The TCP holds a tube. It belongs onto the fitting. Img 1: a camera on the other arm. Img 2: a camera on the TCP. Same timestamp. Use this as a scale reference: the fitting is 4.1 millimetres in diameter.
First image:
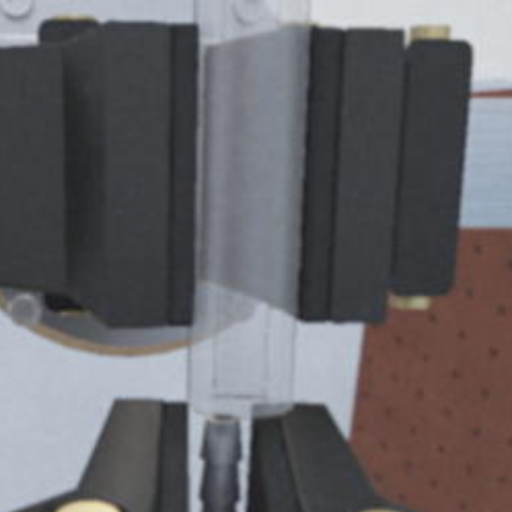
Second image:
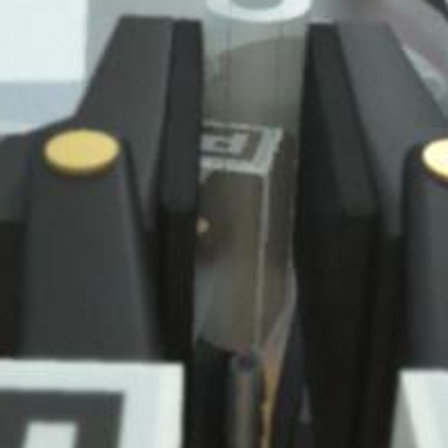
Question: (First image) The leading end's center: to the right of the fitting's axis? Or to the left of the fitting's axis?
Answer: right
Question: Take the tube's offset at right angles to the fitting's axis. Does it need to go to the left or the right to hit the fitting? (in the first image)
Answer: left
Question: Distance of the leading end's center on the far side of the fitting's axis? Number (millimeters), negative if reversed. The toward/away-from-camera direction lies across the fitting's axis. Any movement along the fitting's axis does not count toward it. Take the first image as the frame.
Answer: -3
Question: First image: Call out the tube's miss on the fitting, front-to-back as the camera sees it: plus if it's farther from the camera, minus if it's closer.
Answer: -3 mm
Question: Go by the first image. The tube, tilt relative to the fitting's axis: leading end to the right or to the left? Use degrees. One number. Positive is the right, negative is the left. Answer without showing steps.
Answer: 1
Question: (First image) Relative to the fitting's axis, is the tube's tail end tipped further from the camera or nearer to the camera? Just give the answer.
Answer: further
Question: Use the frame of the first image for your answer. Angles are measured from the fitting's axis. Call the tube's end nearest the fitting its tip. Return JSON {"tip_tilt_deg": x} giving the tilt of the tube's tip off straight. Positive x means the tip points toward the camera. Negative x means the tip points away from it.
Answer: {"tip_tilt_deg": 2}
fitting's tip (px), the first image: (222, 417)
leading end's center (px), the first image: (239, 406)
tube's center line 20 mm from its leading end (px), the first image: (246, 175)
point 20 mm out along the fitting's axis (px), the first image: (232, 197)
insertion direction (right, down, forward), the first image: [-0.02, 0.95, 0.30]
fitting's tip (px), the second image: (247, 362)
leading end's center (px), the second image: (240, 322)
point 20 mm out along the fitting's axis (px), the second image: (254, 180)
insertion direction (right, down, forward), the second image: [-0.02, 0.94, 0.35]
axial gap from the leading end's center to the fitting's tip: 2 mm
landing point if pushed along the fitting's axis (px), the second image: (240, 339)
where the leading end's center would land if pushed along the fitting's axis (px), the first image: (238, 428)
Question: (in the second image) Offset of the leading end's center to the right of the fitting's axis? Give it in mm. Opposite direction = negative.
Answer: -1
